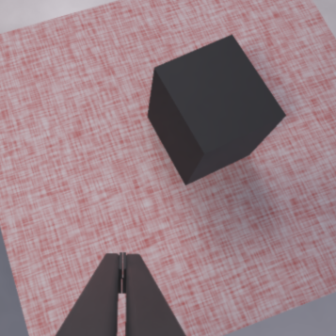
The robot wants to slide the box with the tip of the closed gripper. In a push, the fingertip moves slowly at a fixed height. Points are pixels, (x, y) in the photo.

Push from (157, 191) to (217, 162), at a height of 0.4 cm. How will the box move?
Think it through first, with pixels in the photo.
In the photo, it goes mostly right.
The center of mass is at (206, 116). Projected to the push's height, it's at (198, 133).
The push's line passes below the center of mass.
Pushing right, below the center of mass, turns it counterclockwise.
Answer: It slides, and turns counterclockwise by about 35° (seen from above).
